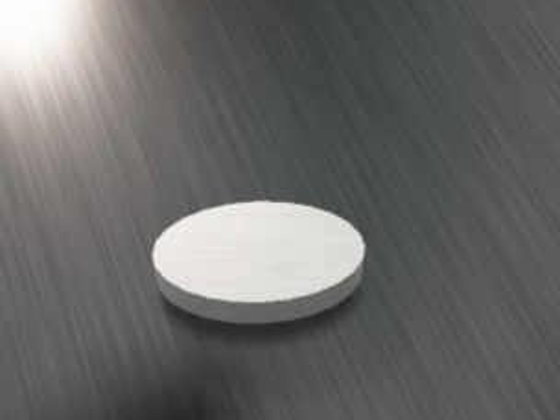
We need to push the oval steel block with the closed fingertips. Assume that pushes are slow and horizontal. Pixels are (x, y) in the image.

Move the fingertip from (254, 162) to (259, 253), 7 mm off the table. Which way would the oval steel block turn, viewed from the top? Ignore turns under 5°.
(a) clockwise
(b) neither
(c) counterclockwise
b

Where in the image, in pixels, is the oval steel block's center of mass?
(259, 261)

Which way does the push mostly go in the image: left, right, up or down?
down
